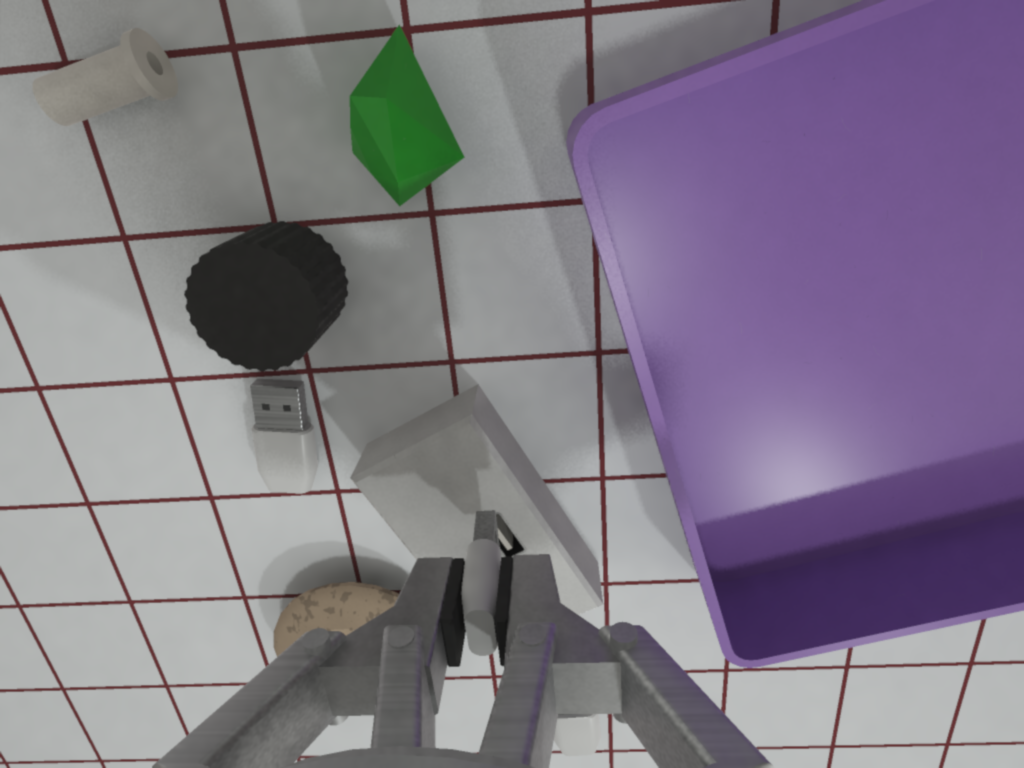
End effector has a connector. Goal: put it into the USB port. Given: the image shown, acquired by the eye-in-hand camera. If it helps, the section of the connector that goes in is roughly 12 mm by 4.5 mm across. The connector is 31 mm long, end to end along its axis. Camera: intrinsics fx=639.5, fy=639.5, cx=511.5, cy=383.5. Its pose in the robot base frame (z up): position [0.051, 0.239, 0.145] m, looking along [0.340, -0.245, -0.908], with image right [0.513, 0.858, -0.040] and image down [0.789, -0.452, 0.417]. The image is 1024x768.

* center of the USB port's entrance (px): [503, 536]
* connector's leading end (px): [488, 531]
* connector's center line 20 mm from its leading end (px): [483, 593]
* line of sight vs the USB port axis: 38.1 degrees
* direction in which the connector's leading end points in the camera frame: [0.01, -0.42, 0.91]
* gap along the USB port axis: 7.4 mm
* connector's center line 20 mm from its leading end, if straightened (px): [481, 593]
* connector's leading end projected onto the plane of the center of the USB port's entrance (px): [490, 512]

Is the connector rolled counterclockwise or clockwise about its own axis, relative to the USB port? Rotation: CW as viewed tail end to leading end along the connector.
clockwise

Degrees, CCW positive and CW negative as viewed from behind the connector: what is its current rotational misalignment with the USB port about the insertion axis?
-25.9°

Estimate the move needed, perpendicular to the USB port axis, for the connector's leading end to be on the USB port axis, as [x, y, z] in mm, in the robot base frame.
[7.6, -1.0, 0.0]

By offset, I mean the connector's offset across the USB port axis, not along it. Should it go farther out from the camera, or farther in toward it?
Farther out from the camera, 6.7 mm.

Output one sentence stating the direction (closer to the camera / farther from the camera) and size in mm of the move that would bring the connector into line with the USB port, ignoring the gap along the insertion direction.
Move it 6.7 mm farther from the camera.

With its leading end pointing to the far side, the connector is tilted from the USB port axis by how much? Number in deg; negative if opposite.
0.3

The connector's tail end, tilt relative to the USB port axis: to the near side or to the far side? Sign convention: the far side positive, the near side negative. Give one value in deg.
-0.3

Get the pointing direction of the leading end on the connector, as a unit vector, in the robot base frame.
[-0.01, -0.02, -1.00]

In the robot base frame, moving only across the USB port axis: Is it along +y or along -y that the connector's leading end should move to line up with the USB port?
-y
